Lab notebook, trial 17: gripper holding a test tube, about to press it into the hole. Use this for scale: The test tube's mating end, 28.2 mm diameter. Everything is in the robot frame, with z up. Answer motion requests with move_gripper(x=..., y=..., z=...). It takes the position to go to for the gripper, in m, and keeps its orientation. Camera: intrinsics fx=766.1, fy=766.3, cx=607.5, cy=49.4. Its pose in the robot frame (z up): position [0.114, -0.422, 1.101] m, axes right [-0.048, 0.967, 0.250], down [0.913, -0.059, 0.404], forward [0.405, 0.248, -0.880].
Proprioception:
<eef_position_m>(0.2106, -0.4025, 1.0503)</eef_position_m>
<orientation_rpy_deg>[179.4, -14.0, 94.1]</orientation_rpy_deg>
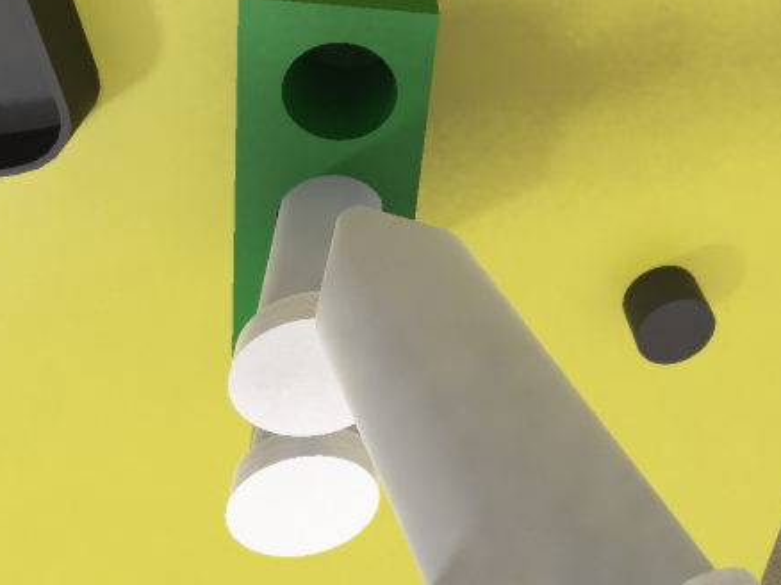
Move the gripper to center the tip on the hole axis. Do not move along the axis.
move_gripper(x=0.2115, y=-0.4083, z=1.0503)

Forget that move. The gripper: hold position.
move_gripper(x=0.2106, y=-0.4025, z=1.0503)
